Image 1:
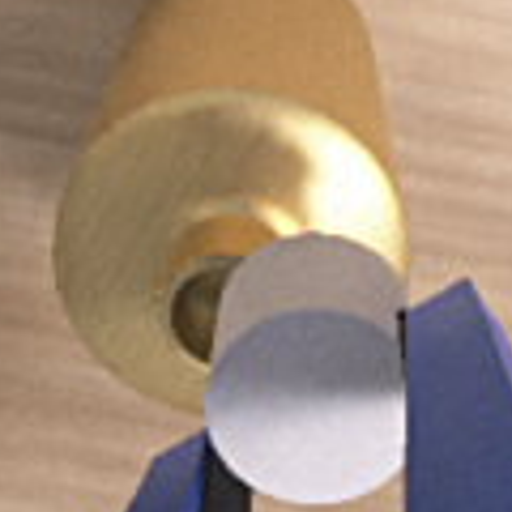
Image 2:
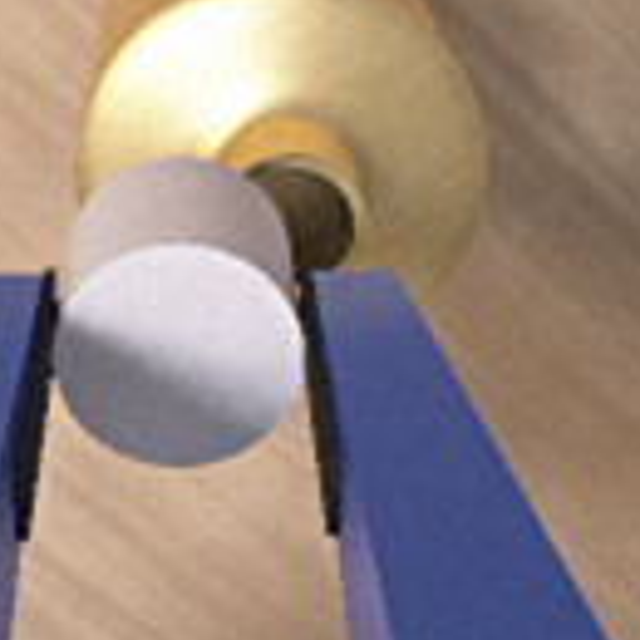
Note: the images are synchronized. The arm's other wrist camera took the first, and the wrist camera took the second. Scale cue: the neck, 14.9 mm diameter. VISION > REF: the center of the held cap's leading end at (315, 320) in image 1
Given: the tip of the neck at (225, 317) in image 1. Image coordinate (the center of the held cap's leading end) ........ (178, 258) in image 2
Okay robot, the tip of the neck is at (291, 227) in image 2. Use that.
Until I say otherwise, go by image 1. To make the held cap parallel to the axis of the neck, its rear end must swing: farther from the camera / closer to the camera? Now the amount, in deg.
farther, 2°
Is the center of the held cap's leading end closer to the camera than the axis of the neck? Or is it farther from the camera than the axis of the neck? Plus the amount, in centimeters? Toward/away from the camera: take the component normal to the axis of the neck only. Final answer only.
closer, 0.50 cm
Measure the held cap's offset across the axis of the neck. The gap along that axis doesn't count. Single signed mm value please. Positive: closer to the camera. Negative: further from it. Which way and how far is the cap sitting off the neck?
5.0
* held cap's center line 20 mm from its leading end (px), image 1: (314, 407)
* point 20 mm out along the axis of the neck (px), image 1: (217, 402)
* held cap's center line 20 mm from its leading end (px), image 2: (178, 357)
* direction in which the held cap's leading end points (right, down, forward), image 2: [-0.03, -0.20, 0.98]
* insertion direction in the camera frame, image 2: [-0.03, -0.17, 0.99]
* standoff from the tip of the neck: 1.09 cm
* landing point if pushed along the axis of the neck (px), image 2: (179, 216)
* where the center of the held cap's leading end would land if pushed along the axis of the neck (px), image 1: (313, 278)
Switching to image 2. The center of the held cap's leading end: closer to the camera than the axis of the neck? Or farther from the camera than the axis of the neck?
closer
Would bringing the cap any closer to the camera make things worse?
Yes
